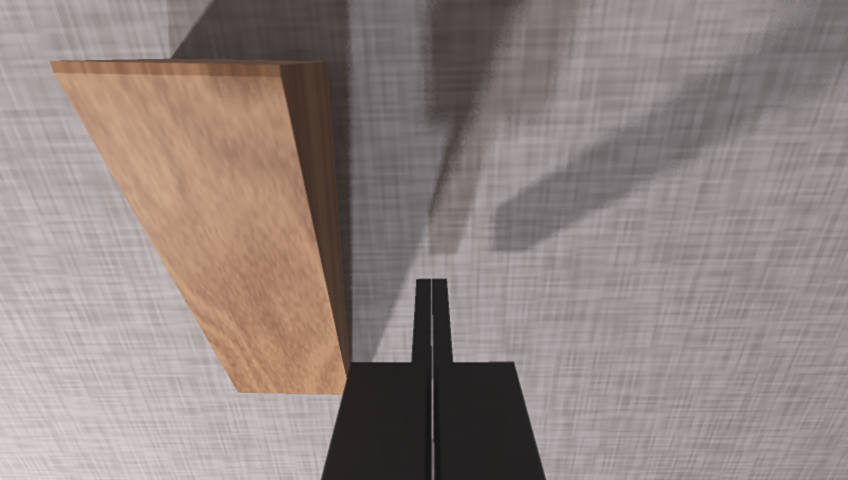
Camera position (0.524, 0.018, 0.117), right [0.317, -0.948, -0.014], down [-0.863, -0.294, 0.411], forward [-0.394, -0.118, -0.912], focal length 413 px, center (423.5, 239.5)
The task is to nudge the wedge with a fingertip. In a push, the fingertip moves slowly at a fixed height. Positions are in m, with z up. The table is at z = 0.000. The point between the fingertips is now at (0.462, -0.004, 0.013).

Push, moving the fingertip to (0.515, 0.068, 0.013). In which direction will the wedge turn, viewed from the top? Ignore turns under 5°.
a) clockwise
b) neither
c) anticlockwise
c

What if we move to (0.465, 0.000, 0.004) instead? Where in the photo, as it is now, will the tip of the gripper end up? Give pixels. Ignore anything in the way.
(423, 270)

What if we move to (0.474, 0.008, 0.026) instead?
(404, 274)

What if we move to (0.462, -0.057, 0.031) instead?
(619, 389)
